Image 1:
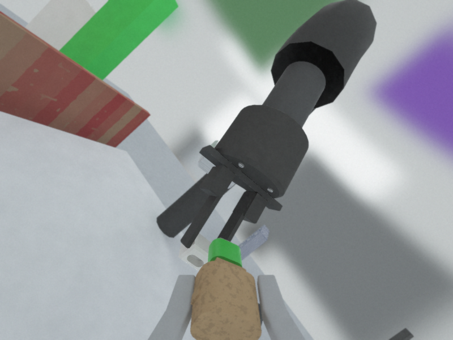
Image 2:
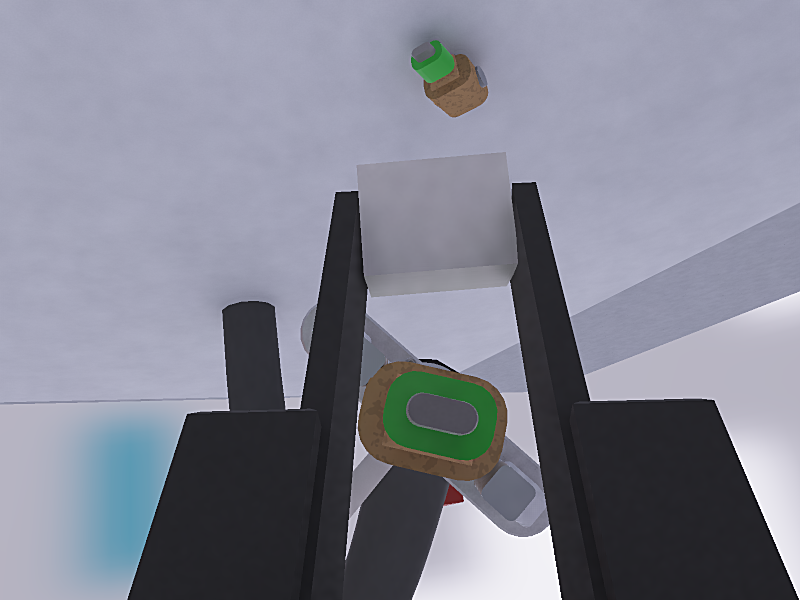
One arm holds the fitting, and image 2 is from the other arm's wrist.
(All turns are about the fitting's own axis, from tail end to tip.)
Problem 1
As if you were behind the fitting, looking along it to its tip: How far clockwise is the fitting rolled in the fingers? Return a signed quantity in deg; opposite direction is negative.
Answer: 28.7
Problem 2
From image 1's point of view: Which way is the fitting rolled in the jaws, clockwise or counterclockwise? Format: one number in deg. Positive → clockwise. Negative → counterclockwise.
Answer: 28.7
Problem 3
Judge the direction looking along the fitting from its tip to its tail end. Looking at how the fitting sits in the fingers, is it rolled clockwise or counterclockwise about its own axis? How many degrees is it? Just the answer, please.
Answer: Counterclockwise, 28.7 degrees
